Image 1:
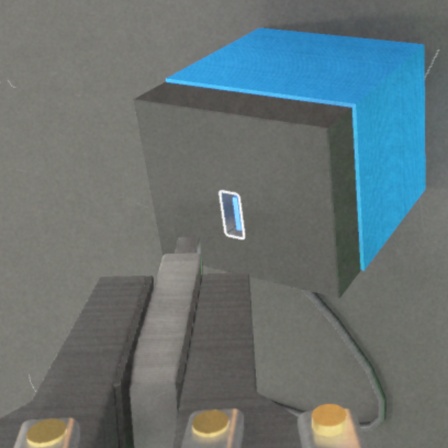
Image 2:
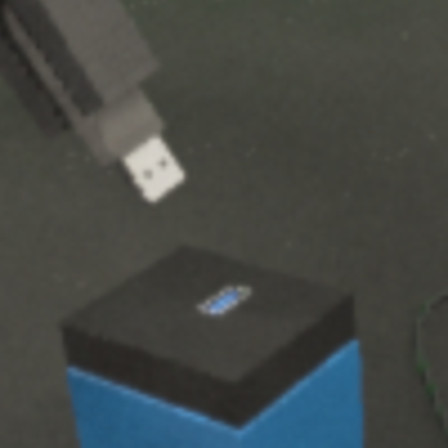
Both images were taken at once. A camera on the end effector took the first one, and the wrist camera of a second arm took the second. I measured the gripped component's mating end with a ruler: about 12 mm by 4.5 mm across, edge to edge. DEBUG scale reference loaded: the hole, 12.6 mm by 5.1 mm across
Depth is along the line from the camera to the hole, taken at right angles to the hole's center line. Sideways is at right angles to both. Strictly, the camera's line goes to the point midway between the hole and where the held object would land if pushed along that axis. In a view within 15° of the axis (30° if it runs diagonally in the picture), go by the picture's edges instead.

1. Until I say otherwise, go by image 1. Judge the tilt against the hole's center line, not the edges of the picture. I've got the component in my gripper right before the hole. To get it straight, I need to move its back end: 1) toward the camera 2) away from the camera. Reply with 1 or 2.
2
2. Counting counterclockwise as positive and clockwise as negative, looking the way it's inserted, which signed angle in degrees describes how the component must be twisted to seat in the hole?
3°
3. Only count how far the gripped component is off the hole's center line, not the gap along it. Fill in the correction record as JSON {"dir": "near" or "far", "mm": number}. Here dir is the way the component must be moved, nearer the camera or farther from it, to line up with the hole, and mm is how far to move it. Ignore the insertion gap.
{"dir": "far", "mm": 11.3}
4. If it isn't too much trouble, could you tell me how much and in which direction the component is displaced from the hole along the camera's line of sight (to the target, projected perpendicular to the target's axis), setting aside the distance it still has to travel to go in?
11.3 mm toward the camera
